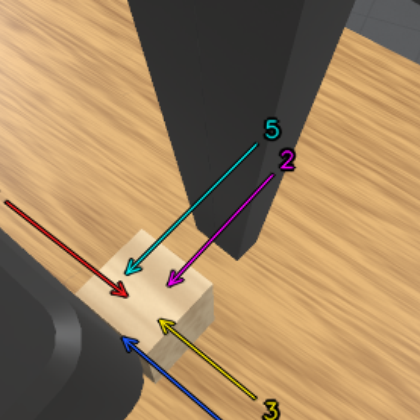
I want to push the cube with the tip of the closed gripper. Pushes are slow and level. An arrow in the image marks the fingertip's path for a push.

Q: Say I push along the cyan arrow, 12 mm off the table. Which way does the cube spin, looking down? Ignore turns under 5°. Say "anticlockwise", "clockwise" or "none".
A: anticlockwise
